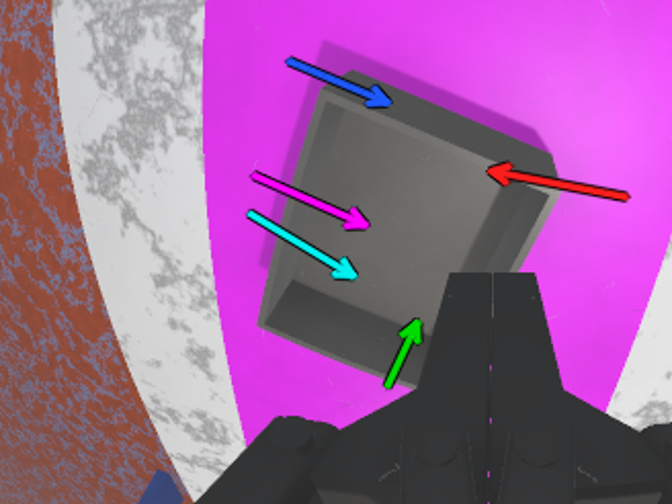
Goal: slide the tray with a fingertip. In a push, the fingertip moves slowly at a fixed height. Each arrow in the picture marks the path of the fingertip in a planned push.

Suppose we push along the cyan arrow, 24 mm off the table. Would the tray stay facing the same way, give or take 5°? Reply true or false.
false
